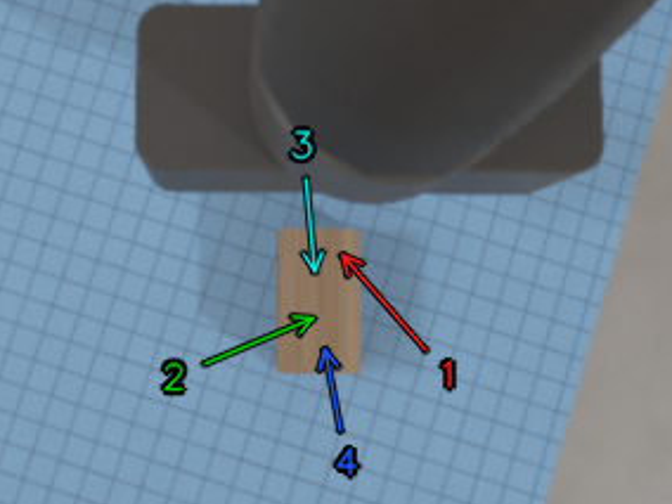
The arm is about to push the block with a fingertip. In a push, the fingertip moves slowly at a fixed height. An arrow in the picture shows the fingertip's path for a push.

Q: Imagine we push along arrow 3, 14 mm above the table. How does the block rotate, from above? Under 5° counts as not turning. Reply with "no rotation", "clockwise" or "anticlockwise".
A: no rotation
